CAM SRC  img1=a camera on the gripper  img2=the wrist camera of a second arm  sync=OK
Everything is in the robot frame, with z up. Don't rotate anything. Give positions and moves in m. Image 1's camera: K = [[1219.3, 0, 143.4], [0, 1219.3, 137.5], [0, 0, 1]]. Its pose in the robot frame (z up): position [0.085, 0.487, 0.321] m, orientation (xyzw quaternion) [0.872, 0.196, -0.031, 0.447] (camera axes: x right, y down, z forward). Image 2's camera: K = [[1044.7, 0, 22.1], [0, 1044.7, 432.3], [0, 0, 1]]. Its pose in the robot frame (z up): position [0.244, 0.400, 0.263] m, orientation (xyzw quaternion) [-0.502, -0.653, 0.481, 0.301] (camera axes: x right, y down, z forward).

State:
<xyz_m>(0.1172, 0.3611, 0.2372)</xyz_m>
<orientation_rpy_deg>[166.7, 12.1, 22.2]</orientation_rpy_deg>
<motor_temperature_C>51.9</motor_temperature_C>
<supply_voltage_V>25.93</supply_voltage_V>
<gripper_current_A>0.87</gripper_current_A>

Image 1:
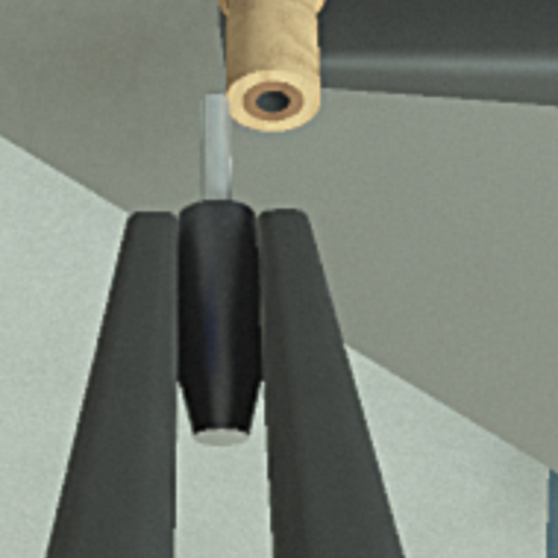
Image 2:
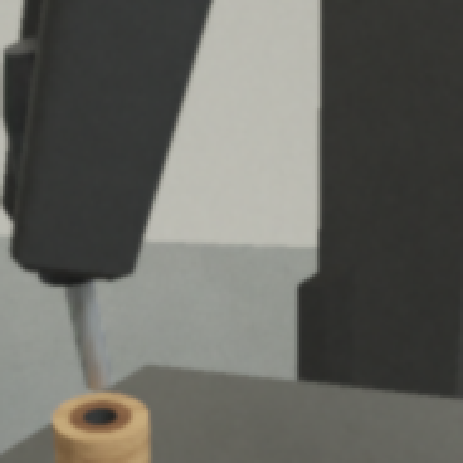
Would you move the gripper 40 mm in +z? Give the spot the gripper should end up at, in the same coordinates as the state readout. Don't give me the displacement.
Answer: (0.1172, 0.3611, 0.2772)
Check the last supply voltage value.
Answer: 25.93 V
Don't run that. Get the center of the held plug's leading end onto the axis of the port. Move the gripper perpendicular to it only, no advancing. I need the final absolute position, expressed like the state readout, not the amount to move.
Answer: (0.1247, 0.3630, 0.2358)
